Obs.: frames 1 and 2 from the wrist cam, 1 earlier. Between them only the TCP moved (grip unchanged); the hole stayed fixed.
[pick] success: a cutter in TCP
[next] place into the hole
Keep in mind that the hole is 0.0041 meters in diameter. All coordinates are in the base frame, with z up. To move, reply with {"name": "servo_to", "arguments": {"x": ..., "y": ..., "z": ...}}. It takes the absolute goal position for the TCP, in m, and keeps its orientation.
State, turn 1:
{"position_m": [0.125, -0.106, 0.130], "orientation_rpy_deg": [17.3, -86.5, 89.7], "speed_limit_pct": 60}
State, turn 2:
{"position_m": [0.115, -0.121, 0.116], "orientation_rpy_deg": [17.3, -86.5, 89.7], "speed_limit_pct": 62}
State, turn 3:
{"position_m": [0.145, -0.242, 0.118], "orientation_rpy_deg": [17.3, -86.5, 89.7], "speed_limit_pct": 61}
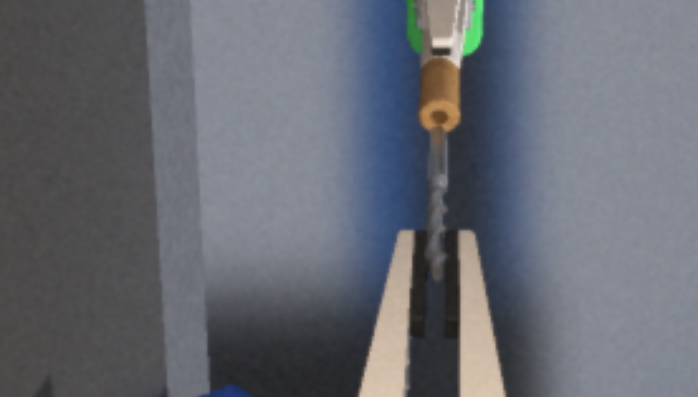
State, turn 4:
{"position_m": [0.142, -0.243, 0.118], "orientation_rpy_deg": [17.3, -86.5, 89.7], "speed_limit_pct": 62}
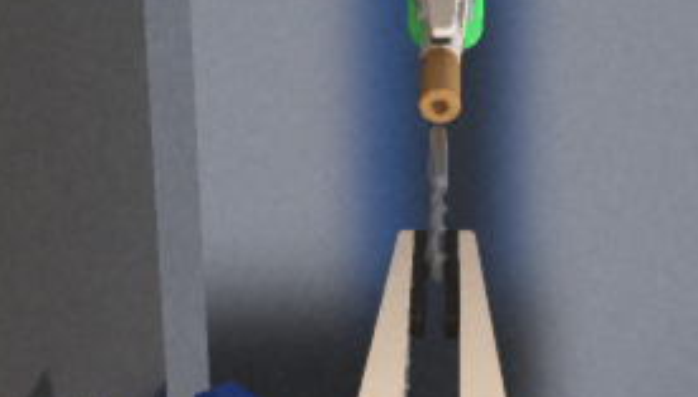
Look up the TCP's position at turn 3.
[0.145, -0.242, 0.118]
